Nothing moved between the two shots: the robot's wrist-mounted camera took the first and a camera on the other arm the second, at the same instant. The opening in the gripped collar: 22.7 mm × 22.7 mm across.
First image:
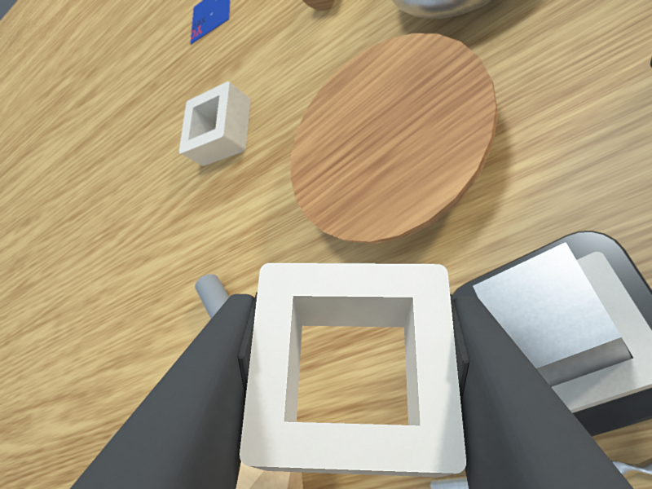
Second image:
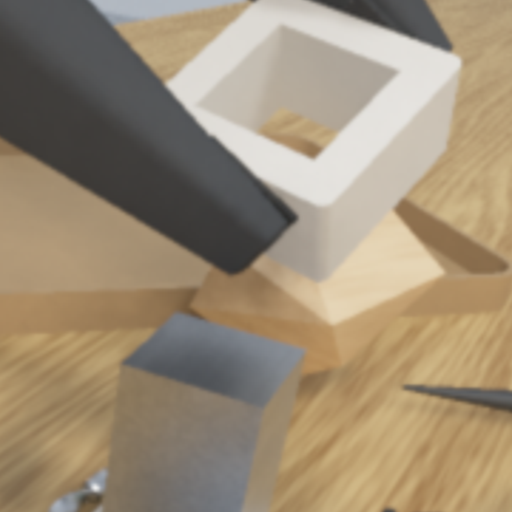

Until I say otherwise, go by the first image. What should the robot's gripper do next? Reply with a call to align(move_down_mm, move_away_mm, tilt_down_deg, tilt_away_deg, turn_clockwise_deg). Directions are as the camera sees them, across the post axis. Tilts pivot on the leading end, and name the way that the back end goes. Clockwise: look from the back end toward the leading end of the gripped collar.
align(-26.8, -27.5, 19, 26, -17)
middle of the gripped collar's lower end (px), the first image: (352, 378)
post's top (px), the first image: (540, 309)
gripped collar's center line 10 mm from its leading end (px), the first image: (352, 366)
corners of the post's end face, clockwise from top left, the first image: (472, 285), (565, 242), (621, 336), (514, 376)
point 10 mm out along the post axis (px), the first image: (530, 299)
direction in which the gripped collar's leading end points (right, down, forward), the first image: [0.05, 0.47, 0.88]
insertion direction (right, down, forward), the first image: [0.56, 0.29, 0.78]
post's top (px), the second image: (216, 356)
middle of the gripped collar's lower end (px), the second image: (295, 170)
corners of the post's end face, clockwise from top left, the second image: (120, 363), (176, 312), (306, 349), (264, 408)
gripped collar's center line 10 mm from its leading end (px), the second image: (295, 126)
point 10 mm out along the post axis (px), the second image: (227, 295)
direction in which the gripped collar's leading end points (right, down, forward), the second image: [0.17, 0.52, 0.84]
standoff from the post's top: 19.2 mm
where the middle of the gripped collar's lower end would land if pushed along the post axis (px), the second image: (274, 273)
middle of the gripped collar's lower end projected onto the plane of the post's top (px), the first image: (392, 383)
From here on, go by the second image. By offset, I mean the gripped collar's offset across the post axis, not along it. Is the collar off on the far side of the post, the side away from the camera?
Yes
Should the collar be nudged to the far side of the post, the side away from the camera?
No
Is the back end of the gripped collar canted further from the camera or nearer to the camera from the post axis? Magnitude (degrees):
31° nearer
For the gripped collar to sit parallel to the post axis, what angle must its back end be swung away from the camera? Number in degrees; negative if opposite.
+31
